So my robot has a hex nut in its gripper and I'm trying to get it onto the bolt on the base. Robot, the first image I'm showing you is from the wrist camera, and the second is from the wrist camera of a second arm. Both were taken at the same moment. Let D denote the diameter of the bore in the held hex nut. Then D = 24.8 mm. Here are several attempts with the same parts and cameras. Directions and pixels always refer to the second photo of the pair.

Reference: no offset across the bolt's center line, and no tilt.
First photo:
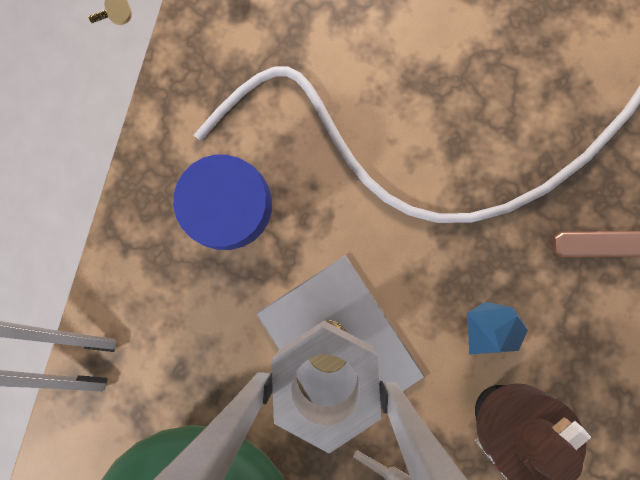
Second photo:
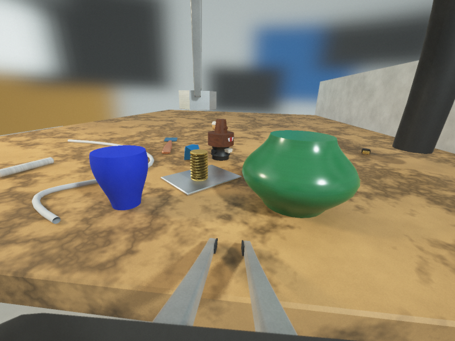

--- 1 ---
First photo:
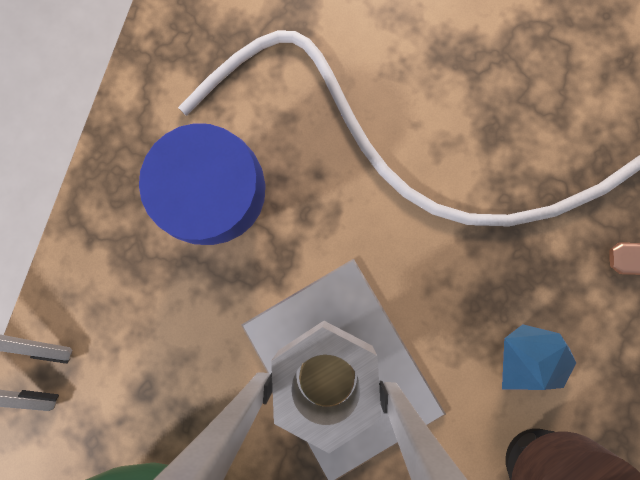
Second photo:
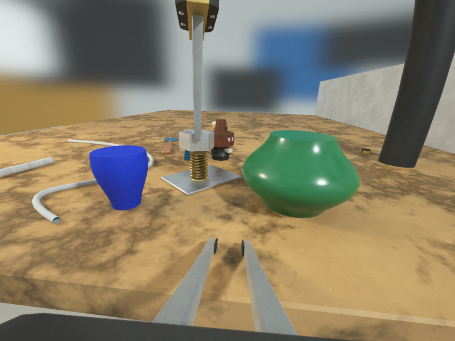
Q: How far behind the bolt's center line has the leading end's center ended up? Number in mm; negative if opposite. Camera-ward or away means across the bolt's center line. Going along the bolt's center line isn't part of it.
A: -0.1

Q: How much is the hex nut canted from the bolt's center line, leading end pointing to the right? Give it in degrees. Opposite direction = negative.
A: -1

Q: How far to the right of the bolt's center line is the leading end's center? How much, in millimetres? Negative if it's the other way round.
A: -2.3
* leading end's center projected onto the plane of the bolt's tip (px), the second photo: (197, 151)

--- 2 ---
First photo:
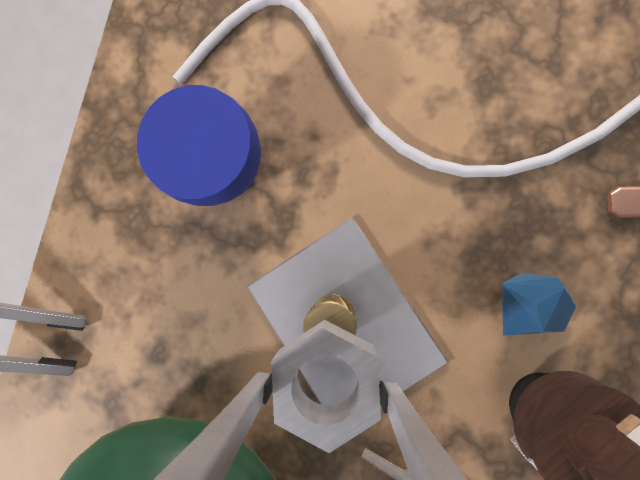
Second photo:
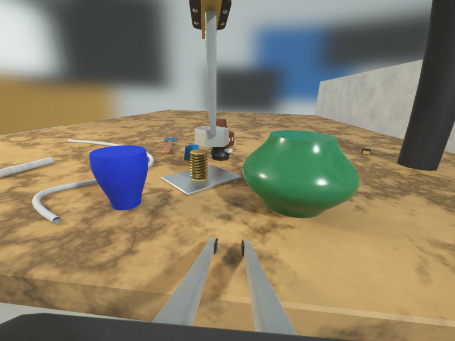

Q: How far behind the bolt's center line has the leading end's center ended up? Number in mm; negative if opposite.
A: 0.9

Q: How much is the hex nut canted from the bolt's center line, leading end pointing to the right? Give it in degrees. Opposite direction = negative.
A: 0

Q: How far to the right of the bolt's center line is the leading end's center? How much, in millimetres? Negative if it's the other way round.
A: 17.0
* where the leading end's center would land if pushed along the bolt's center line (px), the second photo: (212, 151)
